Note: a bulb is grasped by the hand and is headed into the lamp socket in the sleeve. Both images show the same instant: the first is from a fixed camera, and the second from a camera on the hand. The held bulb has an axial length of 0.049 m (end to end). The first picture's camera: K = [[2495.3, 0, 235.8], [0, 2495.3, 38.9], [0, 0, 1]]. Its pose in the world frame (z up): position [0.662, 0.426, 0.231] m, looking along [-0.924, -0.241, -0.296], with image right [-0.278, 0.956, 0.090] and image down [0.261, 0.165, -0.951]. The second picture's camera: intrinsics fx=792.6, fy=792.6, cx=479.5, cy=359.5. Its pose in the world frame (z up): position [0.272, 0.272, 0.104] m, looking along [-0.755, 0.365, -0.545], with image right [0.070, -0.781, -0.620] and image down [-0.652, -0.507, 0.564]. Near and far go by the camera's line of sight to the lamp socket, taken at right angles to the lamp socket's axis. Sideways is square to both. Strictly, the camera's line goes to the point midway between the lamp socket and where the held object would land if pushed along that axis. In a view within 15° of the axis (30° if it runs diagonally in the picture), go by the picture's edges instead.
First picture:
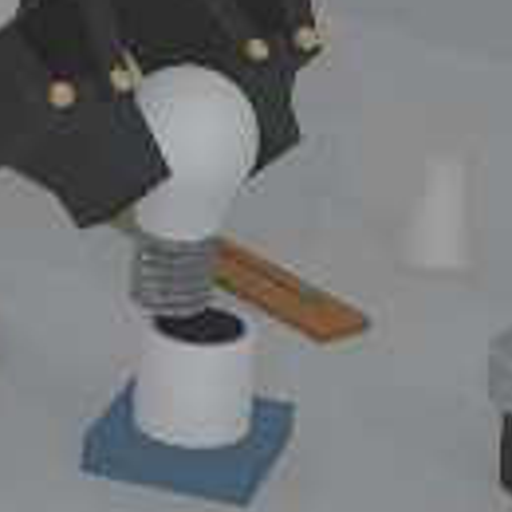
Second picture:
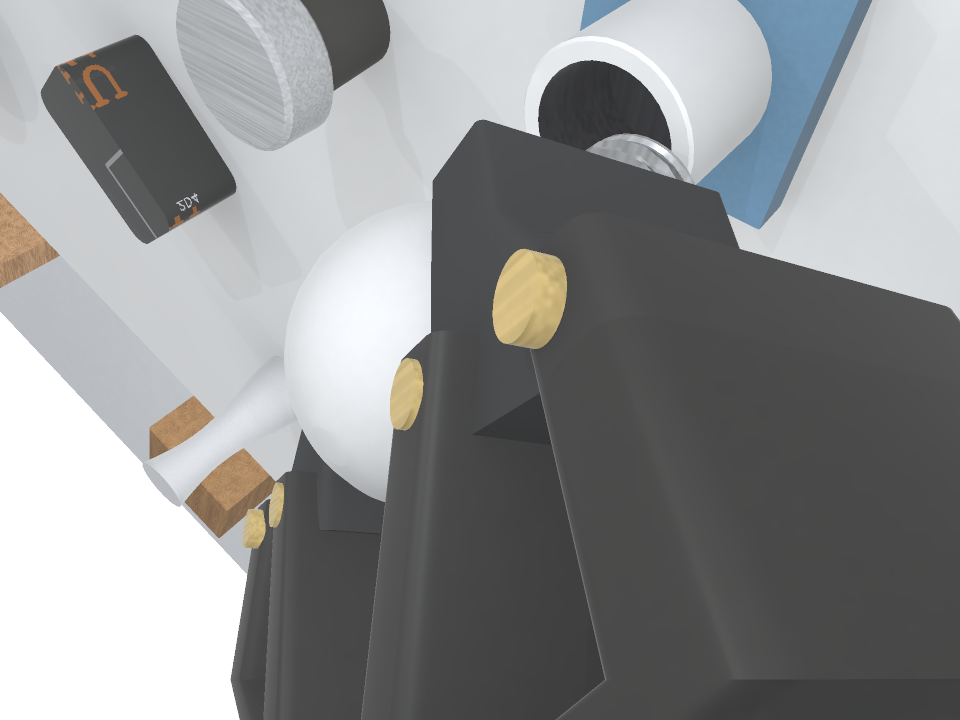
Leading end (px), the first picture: [170, 299]
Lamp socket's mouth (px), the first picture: [200, 324]
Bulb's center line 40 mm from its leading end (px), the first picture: [188, 115]
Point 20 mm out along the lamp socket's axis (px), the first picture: [208, 231]
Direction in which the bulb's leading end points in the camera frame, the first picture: [-0.10, 0.94, 0.33]
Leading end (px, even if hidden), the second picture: [639, 199]
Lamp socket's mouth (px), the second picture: [601, 138]
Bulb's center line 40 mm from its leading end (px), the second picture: [407, 384]
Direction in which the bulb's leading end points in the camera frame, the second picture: [0.63, -0.53, 0.57]
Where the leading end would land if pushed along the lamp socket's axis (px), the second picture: [649, 189]
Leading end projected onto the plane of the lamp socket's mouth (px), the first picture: [169, 310]
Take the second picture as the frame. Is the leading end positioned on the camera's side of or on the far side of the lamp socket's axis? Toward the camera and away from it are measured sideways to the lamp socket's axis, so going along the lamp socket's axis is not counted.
Camera's side
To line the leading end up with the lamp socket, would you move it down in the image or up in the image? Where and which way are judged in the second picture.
Up
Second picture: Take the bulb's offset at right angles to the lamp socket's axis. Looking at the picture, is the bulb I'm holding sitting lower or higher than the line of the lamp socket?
lower
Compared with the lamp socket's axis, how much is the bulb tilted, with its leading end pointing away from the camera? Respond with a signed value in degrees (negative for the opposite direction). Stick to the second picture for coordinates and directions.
1
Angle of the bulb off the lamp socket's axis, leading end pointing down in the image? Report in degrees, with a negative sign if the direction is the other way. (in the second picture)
2
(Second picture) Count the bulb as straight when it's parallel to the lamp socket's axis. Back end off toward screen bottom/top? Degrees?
Toward screen top, 2°
